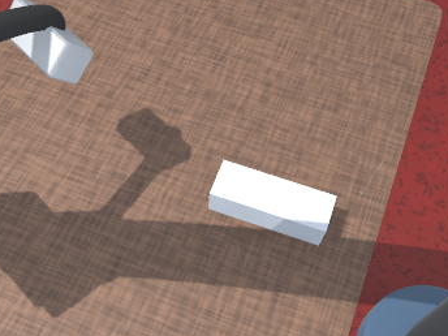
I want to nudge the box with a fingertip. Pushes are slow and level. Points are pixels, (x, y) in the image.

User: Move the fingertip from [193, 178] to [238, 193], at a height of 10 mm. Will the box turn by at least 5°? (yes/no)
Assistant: no
